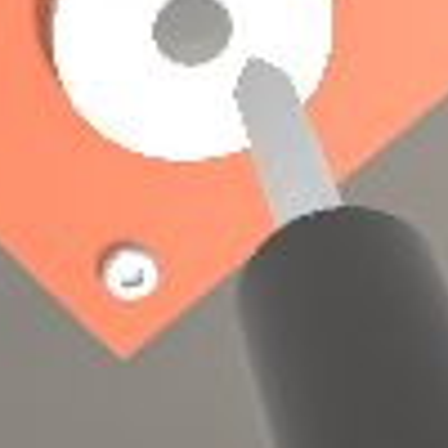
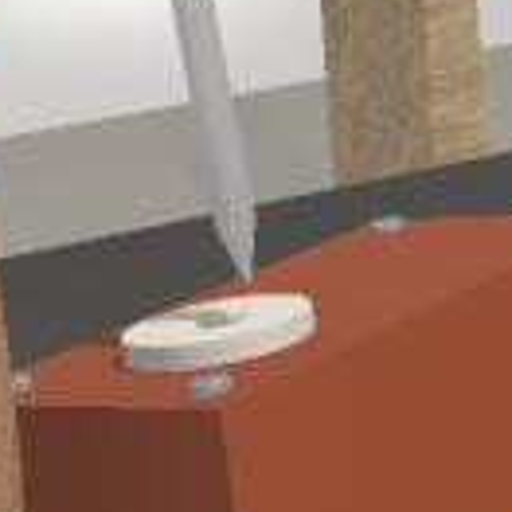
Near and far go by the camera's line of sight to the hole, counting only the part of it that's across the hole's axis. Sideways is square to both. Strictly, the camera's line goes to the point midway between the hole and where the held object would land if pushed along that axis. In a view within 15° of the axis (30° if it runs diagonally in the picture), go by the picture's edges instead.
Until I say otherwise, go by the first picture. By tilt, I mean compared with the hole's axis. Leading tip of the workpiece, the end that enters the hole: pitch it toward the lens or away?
Toward the lens
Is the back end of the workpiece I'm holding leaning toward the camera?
Yes.
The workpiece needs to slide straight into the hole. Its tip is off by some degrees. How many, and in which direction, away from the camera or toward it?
4 degrees, away from the camera.
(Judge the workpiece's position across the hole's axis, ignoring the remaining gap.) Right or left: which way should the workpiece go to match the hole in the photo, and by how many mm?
Left, 3 mm
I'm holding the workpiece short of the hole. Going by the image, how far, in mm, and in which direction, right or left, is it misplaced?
3 mm, right
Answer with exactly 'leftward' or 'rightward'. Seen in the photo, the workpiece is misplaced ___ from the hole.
rightward
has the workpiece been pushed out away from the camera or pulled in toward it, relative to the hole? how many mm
pushed out away from the camera, 2 mm
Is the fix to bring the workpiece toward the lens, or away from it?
Toward the lens, 2 mm.
